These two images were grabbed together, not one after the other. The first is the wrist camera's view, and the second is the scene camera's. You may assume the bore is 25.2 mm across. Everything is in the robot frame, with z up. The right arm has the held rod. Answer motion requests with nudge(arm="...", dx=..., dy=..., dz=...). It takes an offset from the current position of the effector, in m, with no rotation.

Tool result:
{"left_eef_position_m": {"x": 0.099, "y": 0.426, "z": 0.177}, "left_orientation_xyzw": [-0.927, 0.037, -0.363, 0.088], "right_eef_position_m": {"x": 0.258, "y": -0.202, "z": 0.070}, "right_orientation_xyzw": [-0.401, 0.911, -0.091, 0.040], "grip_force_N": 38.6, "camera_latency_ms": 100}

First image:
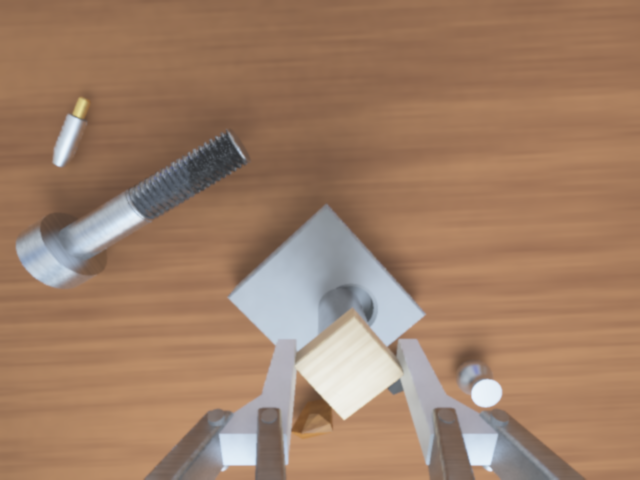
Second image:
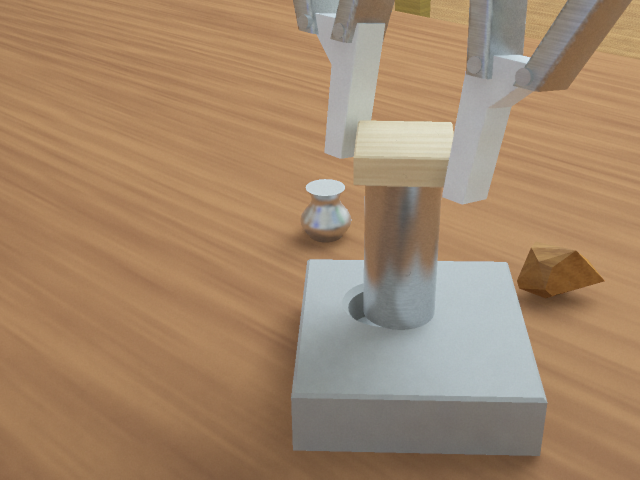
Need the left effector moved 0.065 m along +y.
nudge(arm="left", dx=0.000, dy=0.065, dz=0.000)
